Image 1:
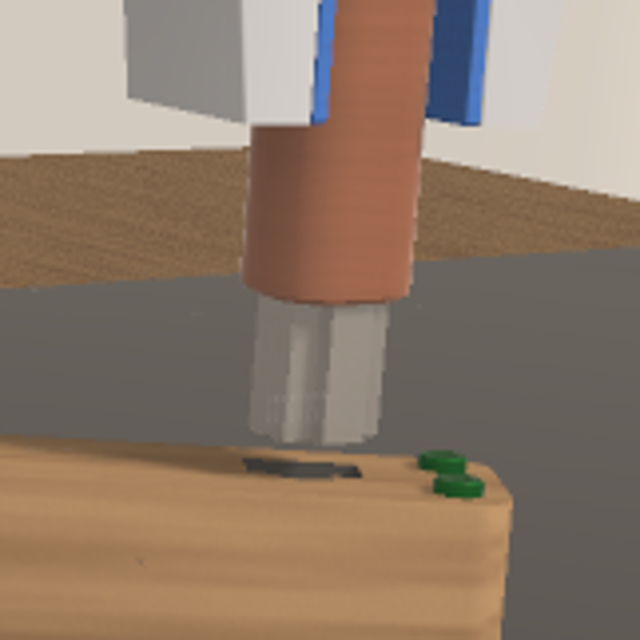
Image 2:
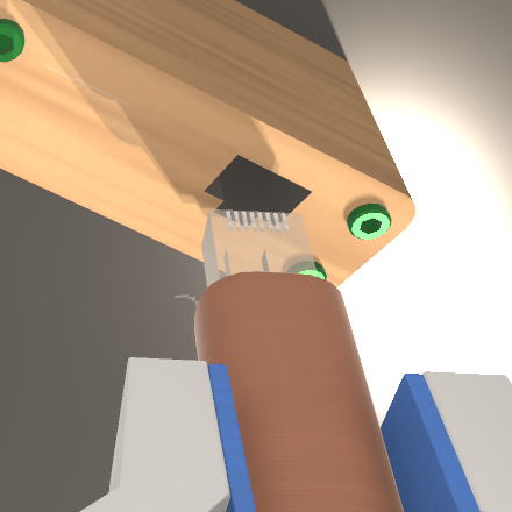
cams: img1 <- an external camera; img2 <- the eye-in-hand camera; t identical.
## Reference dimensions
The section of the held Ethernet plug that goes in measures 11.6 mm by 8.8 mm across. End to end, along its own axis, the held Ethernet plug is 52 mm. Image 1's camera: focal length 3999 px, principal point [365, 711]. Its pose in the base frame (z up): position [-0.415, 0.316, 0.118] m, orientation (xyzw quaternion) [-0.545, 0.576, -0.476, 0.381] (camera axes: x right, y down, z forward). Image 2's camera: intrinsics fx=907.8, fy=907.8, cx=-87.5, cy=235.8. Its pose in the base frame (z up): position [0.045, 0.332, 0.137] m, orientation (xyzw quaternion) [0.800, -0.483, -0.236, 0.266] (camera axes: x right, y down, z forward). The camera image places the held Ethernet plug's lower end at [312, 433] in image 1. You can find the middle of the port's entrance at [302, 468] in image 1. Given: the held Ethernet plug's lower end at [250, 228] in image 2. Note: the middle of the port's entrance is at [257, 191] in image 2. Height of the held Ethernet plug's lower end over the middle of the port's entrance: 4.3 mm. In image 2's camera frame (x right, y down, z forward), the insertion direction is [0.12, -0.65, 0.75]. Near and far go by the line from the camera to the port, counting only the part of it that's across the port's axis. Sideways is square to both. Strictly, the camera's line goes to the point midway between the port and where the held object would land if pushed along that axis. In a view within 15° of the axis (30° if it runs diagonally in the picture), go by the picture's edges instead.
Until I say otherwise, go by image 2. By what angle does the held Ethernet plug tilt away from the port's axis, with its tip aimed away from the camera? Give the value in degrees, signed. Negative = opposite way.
-1

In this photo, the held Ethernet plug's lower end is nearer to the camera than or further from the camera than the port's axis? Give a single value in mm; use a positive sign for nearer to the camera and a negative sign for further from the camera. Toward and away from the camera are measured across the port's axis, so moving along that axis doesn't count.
-2

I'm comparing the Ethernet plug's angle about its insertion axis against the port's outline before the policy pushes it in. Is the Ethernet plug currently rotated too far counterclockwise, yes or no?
Yes.

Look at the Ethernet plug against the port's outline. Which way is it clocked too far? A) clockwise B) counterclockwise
B

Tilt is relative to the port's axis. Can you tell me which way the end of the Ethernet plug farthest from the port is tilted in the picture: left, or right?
Left
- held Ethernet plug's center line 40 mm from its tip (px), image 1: [344, 47]
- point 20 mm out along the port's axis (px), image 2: [285, 295]
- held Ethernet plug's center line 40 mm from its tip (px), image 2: [301, 492]
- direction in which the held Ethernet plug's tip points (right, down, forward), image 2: [0.14, -0.68, 0.72]
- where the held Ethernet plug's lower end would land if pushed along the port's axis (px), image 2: [245, 208]
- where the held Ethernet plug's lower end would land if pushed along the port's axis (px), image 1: [309, 474]
